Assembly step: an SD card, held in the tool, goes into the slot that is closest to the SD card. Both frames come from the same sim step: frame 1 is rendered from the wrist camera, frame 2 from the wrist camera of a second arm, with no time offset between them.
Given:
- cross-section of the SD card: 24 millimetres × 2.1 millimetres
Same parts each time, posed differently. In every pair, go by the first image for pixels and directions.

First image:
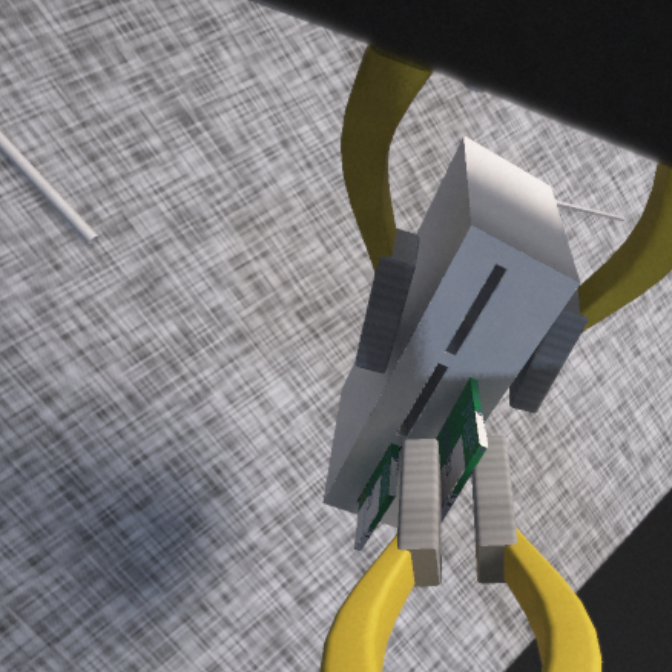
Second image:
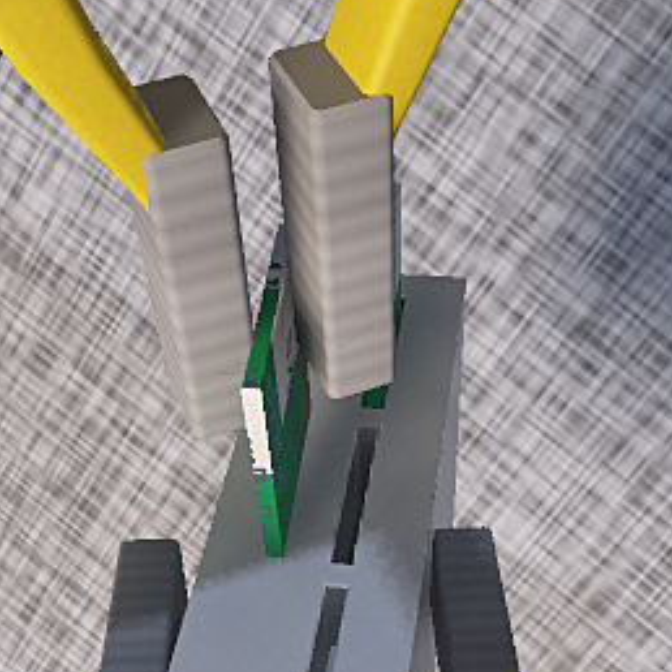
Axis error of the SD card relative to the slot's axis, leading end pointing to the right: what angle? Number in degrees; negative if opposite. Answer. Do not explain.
-2
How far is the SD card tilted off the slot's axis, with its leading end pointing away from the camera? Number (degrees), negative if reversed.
8
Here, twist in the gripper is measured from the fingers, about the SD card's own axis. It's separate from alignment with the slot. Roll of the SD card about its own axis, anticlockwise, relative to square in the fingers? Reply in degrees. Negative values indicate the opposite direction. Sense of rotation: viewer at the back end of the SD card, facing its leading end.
-29
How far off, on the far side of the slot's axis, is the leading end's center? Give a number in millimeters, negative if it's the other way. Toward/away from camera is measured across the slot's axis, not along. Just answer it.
3
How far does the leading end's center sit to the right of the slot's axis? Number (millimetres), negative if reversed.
8
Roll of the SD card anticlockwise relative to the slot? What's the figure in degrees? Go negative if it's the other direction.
1
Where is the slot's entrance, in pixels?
[421, 402]
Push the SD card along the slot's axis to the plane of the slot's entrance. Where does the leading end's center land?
[452, 412]

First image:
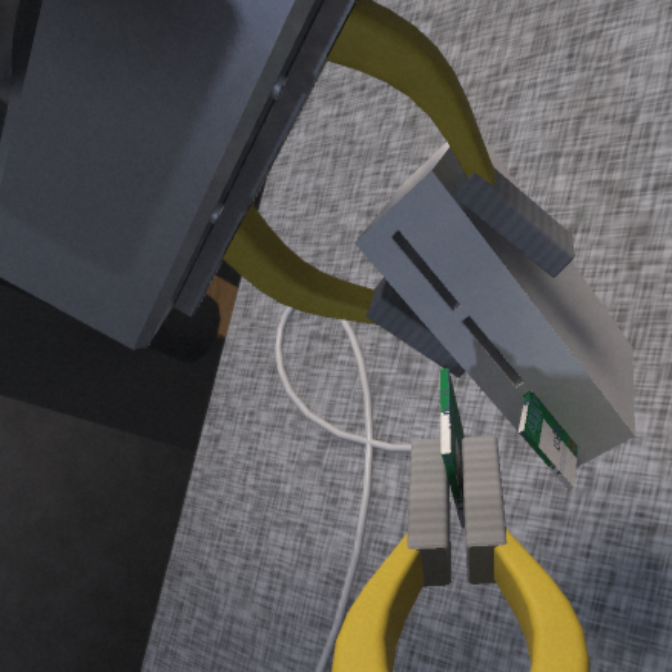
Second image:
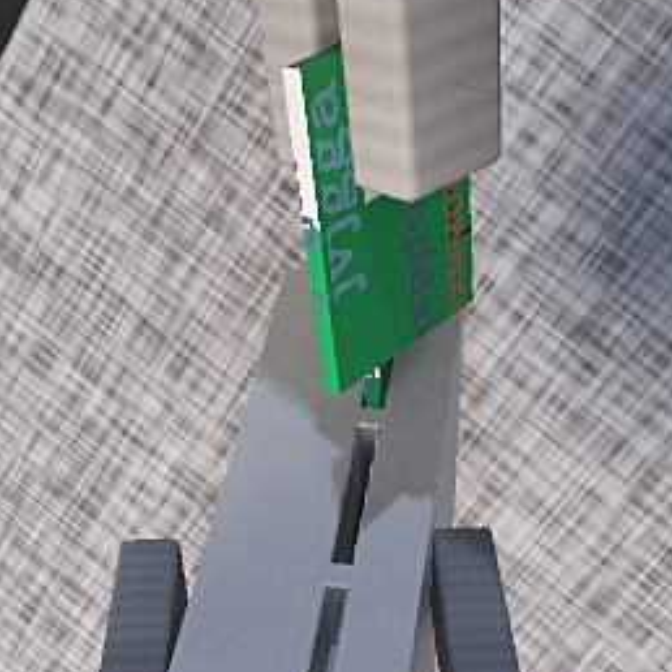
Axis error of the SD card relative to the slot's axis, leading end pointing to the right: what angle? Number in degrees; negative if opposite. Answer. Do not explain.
-12
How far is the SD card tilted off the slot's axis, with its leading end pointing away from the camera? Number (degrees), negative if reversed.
-2
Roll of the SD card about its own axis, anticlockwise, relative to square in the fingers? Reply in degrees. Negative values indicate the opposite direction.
8
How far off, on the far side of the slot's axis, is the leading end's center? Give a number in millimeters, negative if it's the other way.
4
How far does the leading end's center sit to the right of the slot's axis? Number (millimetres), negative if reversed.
-6
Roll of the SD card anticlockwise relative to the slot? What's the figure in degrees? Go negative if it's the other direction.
-31
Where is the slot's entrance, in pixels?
[493, 352]
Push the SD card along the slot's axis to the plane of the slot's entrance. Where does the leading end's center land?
[470, 358]

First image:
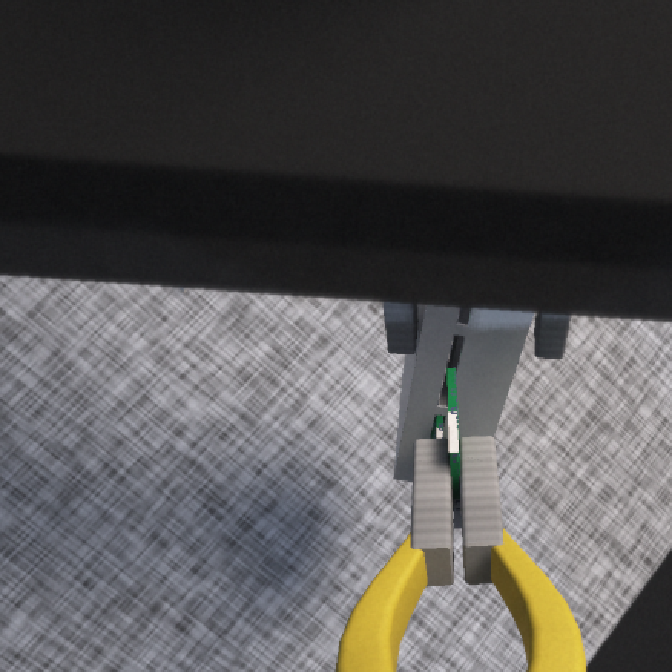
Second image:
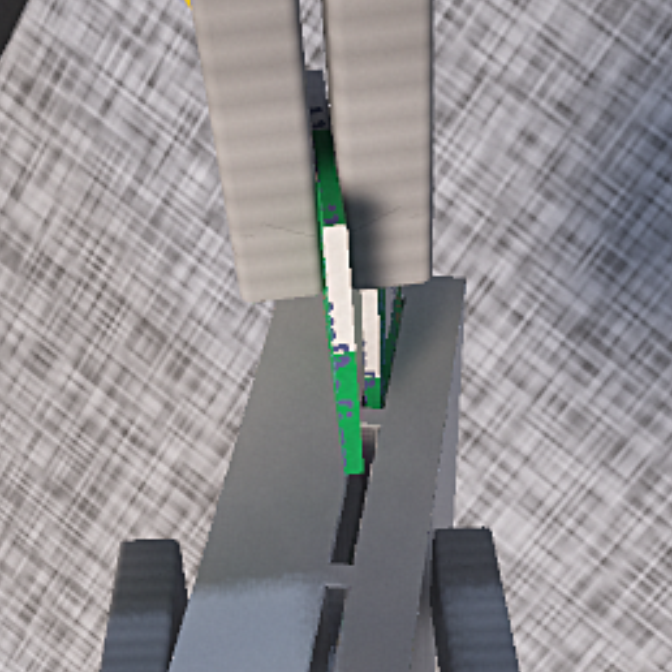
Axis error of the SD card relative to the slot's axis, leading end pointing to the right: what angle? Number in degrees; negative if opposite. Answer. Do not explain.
-1
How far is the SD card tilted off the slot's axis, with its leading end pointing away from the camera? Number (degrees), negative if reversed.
3
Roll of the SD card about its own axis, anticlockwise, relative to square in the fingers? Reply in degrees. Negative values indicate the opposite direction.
0
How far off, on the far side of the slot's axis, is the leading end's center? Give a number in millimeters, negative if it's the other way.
-5
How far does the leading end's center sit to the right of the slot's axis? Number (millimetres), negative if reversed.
1
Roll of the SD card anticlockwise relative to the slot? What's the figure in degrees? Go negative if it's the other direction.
14
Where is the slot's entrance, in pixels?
[450, 373]
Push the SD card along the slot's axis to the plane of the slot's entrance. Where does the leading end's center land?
[454, 358]
